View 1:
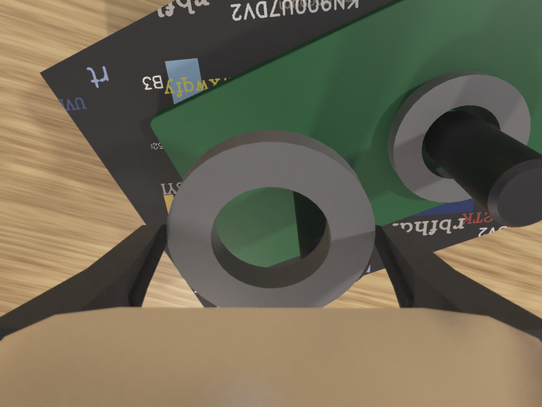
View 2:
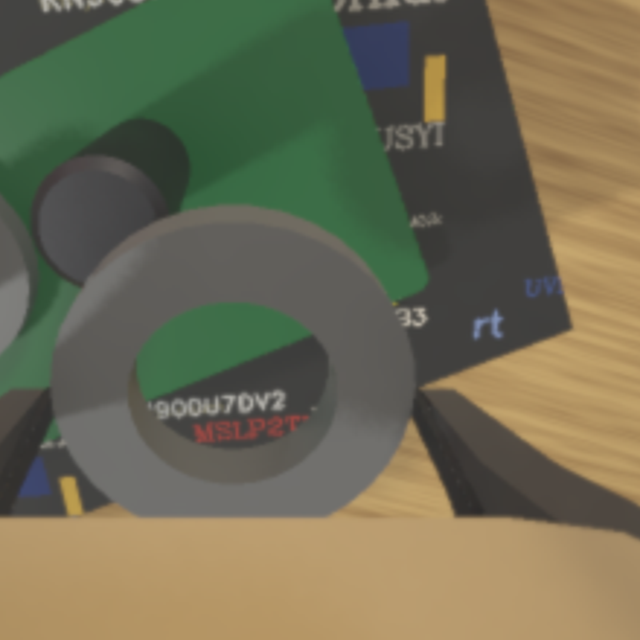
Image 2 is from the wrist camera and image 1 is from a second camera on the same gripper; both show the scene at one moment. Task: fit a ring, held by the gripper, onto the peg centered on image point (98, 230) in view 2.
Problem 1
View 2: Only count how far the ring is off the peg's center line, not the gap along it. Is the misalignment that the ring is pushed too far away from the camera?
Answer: Yes

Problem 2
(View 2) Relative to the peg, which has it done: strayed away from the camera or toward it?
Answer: away

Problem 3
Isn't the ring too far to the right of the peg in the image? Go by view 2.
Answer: Yes

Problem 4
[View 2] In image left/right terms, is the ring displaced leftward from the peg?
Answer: No
